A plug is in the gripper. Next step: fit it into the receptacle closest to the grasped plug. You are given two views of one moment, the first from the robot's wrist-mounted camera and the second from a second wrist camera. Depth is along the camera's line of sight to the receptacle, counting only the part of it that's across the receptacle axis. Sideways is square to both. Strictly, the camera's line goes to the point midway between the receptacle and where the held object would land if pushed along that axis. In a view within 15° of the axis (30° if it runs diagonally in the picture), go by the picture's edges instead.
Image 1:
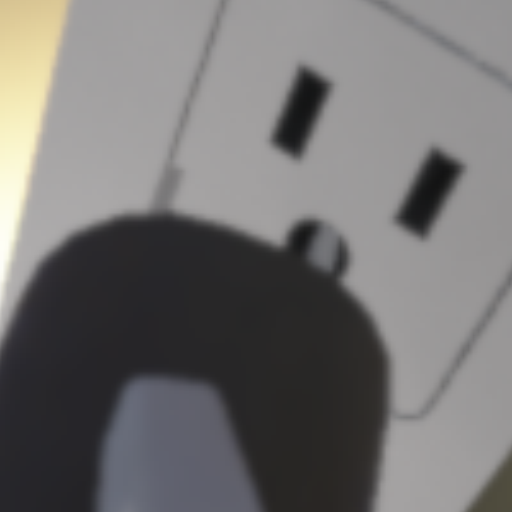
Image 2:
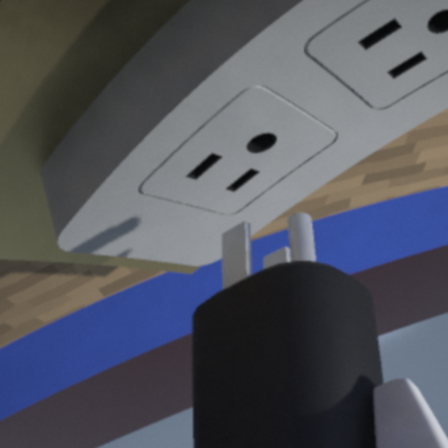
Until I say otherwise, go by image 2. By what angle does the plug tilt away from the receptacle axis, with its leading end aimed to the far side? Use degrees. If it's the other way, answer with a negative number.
12
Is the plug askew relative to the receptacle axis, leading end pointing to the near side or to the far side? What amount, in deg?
12° to the far side
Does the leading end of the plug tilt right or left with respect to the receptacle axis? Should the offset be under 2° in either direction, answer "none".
Right
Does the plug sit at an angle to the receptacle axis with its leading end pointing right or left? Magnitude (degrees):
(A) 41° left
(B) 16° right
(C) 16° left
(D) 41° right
B
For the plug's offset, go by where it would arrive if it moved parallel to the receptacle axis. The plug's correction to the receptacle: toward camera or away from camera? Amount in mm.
Toward camera, 3 mm.
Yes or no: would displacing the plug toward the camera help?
Yes
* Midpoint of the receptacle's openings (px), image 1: [341, 201]
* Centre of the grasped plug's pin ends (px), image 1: [215, 283]
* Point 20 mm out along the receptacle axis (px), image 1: [228, 329]
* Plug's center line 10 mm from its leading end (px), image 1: [194, 356]
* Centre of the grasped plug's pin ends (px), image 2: [276, 229]
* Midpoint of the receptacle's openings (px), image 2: [241, 159]
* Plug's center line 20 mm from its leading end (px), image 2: [281, 314]
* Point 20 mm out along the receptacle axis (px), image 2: [275, 234]
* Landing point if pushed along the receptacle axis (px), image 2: [246, 166]
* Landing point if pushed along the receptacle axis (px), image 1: [316, 173]
